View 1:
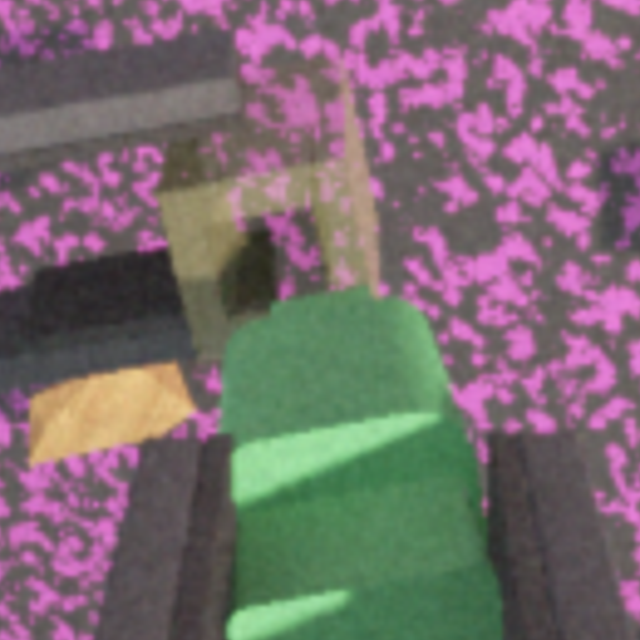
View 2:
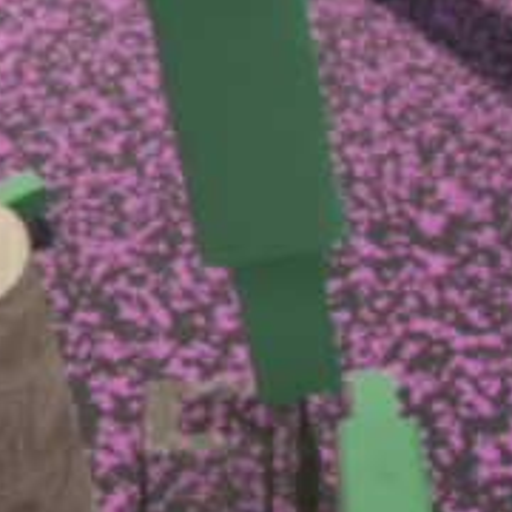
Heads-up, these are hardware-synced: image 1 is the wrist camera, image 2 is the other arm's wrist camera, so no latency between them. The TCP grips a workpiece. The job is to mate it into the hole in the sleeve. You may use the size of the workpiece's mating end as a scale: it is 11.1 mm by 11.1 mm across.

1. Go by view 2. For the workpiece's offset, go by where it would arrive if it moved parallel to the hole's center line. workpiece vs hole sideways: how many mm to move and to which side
9.2 mm, left
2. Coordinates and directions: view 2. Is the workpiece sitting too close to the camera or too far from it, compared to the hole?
Too far
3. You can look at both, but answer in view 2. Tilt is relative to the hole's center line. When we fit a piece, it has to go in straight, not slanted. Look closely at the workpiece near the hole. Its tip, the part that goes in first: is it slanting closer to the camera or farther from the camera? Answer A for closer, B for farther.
A
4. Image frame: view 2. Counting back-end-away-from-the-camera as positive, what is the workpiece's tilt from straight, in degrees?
4 degrees
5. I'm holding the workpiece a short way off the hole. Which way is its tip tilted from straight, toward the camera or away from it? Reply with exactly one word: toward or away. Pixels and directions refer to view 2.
toward
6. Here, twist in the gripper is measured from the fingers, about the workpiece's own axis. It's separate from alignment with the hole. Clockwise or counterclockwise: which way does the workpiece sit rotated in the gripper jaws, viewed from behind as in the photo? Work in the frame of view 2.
Counterclockwise
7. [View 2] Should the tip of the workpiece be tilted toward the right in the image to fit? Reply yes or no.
no
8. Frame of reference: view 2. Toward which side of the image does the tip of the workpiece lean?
Right
